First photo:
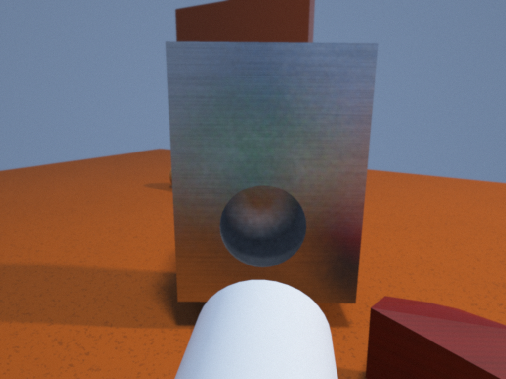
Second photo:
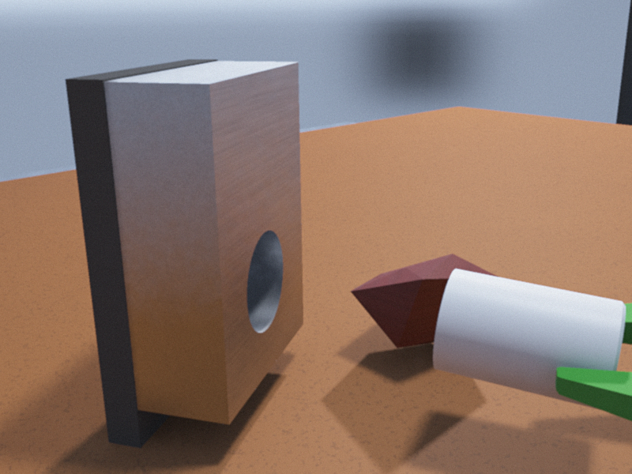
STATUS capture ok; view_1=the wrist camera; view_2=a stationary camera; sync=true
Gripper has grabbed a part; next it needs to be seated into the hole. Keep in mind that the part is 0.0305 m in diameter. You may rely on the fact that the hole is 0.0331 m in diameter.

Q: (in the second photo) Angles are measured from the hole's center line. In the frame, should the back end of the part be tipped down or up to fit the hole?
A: up
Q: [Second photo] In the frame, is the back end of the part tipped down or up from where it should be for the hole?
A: down
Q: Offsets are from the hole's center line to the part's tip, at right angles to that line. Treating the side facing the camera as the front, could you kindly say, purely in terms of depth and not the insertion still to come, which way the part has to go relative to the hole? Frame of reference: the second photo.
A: Toward the front
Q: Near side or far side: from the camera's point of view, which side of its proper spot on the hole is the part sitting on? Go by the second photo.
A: Far side
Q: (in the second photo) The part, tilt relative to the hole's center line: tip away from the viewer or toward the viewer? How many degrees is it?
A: 4 degrees away
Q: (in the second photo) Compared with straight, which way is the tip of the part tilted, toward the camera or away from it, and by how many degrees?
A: Away from the camera, 4°
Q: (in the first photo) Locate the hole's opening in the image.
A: (262, 227)
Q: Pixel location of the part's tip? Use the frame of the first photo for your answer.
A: (262, 338)
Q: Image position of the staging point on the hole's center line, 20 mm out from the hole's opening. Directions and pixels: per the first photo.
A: (264, 248)
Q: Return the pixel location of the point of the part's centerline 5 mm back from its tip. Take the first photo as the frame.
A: (260, 355)
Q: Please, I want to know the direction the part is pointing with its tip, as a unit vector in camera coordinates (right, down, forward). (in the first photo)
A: [0.11, -0.31, 0.95]
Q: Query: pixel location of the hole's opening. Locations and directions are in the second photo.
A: (266, 281)
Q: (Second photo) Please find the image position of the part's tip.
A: (446, 318)
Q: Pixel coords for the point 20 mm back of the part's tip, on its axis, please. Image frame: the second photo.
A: (514, 333)
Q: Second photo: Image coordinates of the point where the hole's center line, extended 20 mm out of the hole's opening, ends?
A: (325, 287)
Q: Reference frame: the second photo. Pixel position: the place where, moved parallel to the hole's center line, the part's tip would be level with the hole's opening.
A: (265, 299)
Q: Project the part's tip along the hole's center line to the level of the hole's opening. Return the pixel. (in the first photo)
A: (259, 241)
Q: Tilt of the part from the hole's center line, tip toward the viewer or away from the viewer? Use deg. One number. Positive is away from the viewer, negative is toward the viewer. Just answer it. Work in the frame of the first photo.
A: -4
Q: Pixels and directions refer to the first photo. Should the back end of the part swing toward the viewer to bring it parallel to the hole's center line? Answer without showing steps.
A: yes
